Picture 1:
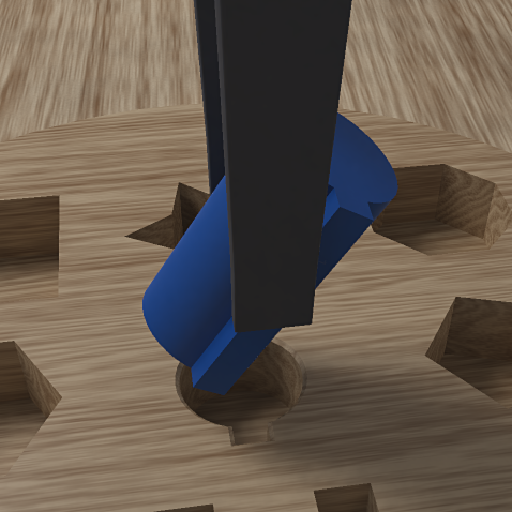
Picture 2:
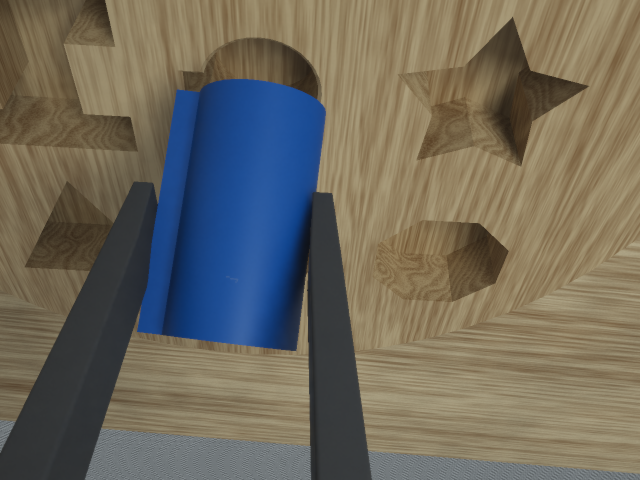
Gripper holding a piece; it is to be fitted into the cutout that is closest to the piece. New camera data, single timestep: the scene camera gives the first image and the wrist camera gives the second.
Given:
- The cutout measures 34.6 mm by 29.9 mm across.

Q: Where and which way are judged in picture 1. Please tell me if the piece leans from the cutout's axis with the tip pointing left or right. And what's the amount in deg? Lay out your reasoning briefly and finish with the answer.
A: Tip at (200, 324)
50 mm back along its center line: (322, 165)
If it were straight, that would be at (187, 135)
The difference has a component of 134.8 px right
At about 5.2 px/mm, that's 134.8 / 5.2 = 25.9 mm
Its tail end leans asin(25.9 / 50) = 31° that way, so its tip points left
Answer: 31 degrees left
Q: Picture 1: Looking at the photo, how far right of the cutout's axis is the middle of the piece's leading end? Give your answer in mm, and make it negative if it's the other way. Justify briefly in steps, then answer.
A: Tip at (200, 324), cutout at (241, 376)
Gap along the axis ≈ 16.4 mm
Pushed straight in, it lands at (204, 373)
Its miss has a component of 36.8 px left
Scale that way ≈ 4.15 px/mm
Offset = 36.8 / 4.15 = 8.9 mm
Answer: -8.9
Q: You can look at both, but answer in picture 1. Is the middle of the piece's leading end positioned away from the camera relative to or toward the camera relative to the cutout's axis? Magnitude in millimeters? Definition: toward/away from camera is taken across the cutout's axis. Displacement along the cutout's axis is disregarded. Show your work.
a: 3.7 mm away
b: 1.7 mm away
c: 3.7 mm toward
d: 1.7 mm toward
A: Picture 1: tip at (200, 324), cutout at (241, 376)
Picture 2: tip at (263, 105), cutout at (260, 91)
Let g be the gap along the axis, d the offset away from picture 1's camera, and s the offset to the right in picture 1
s ≈ -8.9 mm
In picture 1 it looks 12.1 mm out along the axis: 0.68 g + 0.74 d + 0.02 s = 12.1
In picture 2 it looks 1.2 mm across the axis (right is positive): 1.0 d + 0.06 s = 1.2
Solving: g = 16.2 mm, d = 1.7 mm
Answer: b
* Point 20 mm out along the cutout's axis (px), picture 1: (239, 316)
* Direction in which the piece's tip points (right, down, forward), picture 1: [-0.53, 0.62, 0.59]
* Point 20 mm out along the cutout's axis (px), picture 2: (252, 143)
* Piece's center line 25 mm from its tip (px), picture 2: (248, 210)
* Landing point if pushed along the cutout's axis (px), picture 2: (269, 63)
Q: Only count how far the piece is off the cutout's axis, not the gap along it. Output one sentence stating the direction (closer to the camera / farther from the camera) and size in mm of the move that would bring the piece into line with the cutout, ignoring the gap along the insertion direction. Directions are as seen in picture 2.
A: Move it 8.9 mm farther from the camera.
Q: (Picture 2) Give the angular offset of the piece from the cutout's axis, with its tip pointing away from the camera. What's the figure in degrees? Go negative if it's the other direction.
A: -31
